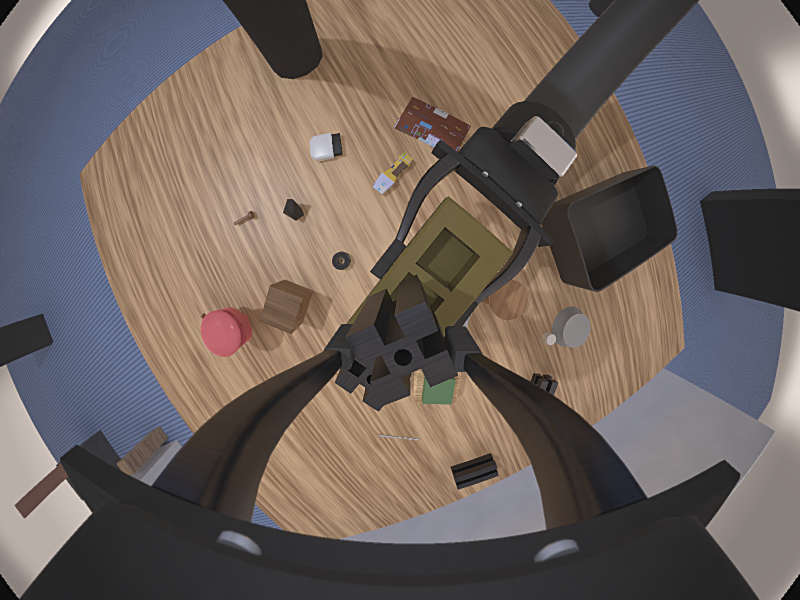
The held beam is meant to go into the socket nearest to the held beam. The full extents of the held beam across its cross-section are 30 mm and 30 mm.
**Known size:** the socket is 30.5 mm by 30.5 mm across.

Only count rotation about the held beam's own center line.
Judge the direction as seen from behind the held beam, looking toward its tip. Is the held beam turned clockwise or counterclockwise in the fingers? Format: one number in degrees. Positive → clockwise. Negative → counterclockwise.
-26.2
